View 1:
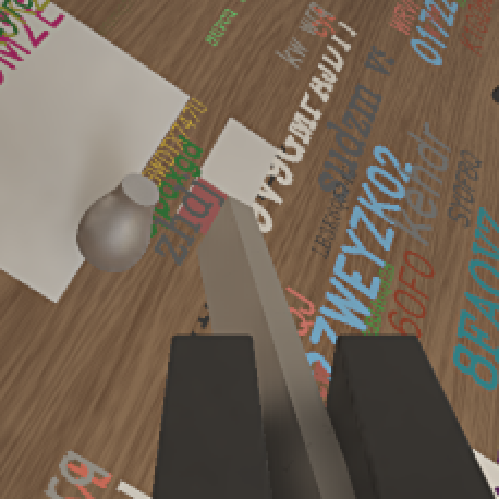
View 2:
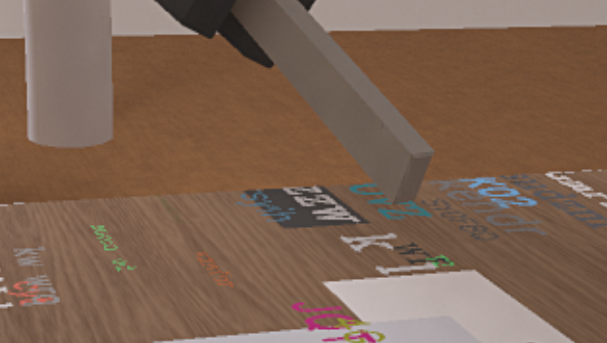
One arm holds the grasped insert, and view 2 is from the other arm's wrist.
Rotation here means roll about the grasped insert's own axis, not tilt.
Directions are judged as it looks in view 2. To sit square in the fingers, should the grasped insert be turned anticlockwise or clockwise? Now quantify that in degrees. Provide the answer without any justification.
clockwise, 28°

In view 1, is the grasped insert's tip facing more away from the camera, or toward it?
away

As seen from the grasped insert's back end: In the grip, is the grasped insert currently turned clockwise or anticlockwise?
clockwise
